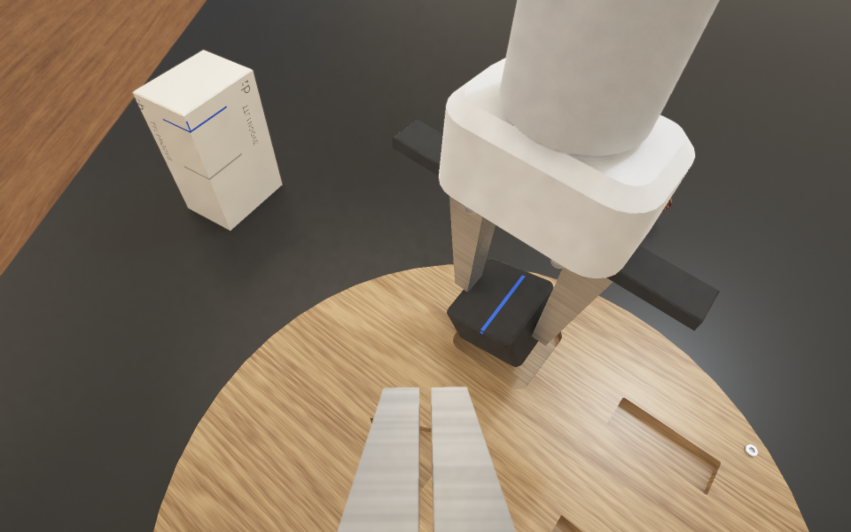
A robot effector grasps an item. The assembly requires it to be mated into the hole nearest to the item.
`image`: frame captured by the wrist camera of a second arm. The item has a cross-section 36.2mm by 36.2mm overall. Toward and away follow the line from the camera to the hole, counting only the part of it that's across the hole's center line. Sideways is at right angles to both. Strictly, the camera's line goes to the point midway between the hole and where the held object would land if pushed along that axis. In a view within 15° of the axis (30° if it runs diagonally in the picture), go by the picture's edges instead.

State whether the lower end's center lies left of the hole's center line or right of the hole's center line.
Left
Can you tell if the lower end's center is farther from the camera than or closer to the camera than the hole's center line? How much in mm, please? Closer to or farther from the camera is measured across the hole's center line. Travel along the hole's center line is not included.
2.5 mm farther
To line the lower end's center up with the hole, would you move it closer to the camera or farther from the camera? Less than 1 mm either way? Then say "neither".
Closer
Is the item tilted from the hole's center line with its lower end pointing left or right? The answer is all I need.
Right
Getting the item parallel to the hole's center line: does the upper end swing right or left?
Right
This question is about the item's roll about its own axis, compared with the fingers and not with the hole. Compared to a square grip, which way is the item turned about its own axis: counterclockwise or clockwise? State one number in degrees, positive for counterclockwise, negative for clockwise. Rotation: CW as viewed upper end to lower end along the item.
1
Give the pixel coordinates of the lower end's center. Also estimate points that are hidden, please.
[508, 322]
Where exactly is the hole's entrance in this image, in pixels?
[507, 337]
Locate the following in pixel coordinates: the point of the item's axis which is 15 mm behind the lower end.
[501, 305]
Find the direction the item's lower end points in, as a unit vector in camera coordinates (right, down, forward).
[0.34, 0.61, 0.72]
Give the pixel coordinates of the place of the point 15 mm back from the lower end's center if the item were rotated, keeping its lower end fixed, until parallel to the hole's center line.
[514, 305]
